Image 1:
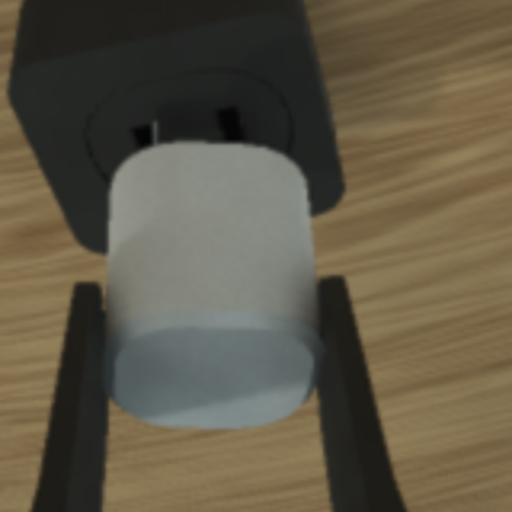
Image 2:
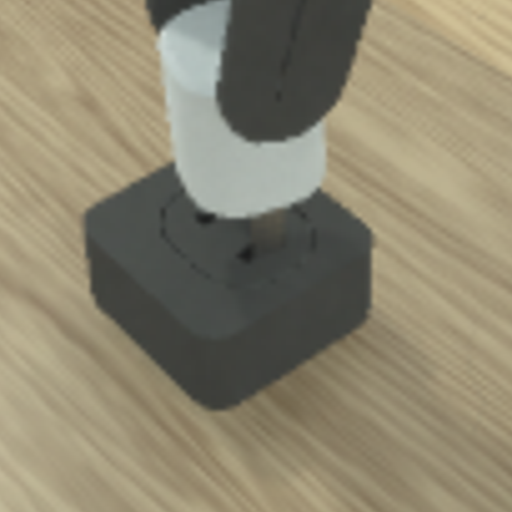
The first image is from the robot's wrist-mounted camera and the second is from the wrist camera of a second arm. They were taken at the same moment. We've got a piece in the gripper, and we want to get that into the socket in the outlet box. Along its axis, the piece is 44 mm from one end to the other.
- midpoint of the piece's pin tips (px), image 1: (205,123)
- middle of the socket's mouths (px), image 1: (189,137)
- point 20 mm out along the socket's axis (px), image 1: (193,237)
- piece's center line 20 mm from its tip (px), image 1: (207,227)
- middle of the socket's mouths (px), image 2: (236,229)
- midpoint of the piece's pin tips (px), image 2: (256,230)
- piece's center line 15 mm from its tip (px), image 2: (250,169)
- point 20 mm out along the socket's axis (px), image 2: (232,147)
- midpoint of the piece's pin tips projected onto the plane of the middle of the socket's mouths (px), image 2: (256,231)
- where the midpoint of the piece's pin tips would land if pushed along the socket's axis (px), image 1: (204,121)
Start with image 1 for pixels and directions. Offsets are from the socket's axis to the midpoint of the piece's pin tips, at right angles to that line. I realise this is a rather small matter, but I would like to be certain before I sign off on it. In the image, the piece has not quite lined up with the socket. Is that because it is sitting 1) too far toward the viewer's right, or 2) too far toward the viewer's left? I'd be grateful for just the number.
1
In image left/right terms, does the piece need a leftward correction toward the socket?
Yes
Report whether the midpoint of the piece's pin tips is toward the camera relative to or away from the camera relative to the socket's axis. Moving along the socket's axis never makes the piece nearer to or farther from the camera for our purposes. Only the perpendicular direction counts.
toward
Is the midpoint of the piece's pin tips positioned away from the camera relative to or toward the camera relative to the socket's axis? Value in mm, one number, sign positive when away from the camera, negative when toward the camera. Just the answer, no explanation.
-3.1
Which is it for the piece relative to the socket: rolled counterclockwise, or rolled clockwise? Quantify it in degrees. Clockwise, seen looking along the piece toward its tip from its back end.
clockwise, 19°
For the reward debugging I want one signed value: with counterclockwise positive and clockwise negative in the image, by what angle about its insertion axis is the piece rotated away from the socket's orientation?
-19°
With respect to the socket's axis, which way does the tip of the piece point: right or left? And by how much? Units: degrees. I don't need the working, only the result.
right, 1°
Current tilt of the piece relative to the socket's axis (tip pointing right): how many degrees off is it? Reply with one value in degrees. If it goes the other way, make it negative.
+1
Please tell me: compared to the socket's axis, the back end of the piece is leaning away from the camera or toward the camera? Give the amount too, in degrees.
away, 3°
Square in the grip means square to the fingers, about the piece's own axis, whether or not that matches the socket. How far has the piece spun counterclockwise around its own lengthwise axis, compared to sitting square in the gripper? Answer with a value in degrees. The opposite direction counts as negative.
-6
